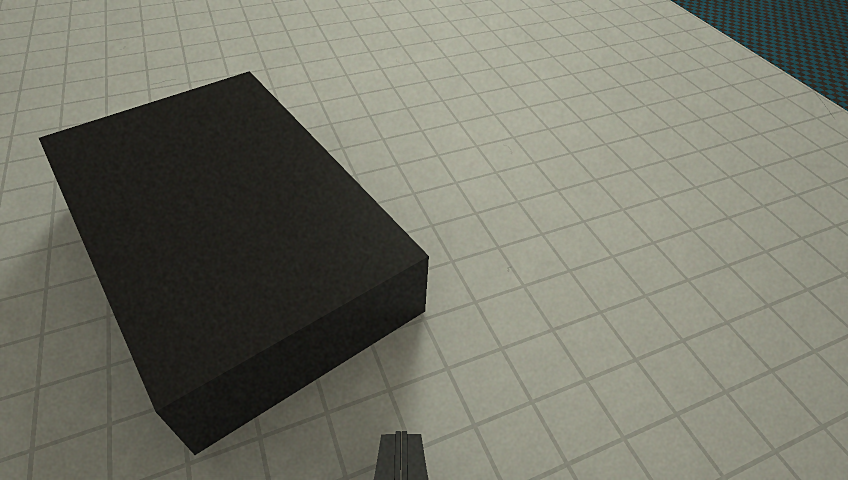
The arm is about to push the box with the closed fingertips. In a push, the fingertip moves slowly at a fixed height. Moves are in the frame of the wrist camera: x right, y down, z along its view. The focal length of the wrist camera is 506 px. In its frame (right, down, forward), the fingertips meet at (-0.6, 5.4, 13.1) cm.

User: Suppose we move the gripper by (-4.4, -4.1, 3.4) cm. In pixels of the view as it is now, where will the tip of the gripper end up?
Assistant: (272, 280)

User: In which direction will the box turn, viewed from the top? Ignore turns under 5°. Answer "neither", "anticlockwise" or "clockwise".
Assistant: neither
